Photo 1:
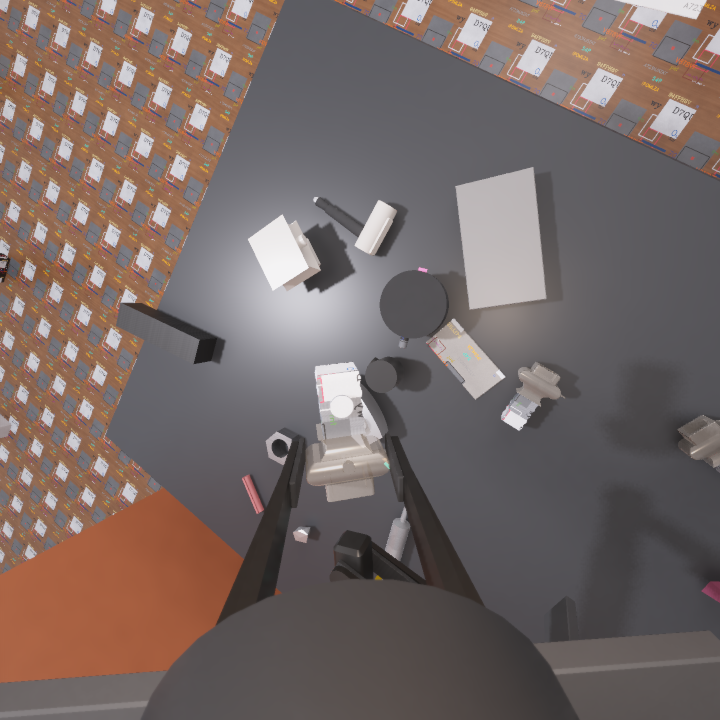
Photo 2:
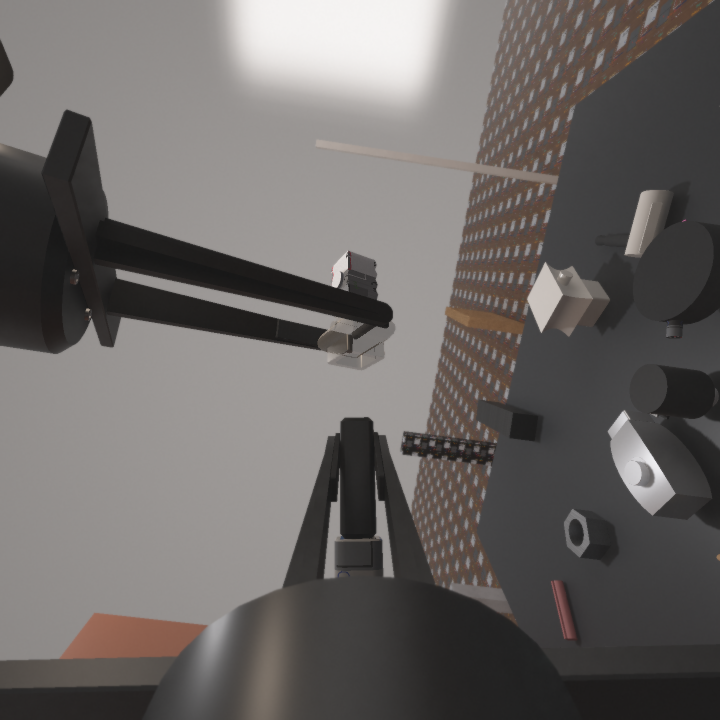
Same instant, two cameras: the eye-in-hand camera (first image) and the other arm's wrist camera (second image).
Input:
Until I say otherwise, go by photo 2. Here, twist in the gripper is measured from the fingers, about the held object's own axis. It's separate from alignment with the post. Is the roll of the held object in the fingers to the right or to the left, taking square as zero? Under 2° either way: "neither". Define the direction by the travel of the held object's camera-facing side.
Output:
right

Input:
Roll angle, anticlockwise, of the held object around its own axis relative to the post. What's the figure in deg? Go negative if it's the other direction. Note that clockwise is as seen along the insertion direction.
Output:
32

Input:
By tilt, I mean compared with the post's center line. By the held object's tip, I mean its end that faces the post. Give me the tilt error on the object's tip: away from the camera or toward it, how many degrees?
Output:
Toward the camera, 2°
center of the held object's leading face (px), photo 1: (348, 486)
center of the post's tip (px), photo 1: (352, 539)
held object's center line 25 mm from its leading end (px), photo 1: (343, 435)
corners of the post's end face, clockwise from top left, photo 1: (346, 529), (367, 534), (358, 550), (336, 544)
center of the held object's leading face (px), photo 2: (355, 360)
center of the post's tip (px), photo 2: (356, 419)
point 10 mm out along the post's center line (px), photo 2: (356, 398)
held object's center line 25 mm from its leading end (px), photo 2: (354, 315)
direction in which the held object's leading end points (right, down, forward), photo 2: [0.03, 0.93, -0.36]
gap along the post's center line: 28.7 mm
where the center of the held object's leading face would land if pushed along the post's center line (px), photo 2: (356, 419)
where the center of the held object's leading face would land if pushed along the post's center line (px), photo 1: (352, 539)

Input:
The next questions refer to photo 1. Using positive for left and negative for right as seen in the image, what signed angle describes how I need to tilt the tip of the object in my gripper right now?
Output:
2°

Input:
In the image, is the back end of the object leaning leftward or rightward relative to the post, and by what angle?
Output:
Leftward, 2°
